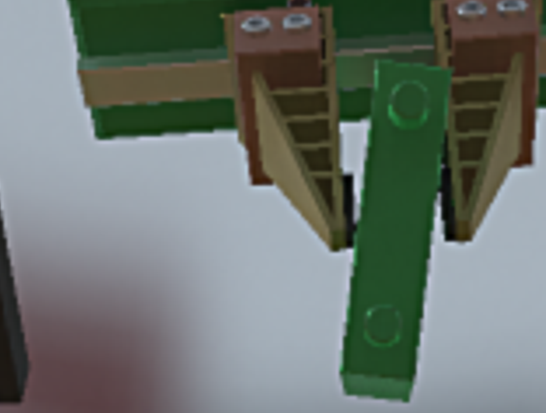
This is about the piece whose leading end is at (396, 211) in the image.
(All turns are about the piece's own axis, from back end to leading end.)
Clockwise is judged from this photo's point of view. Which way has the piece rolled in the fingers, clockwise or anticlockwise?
Clockwise

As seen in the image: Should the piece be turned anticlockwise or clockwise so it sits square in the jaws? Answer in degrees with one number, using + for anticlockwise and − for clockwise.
+10
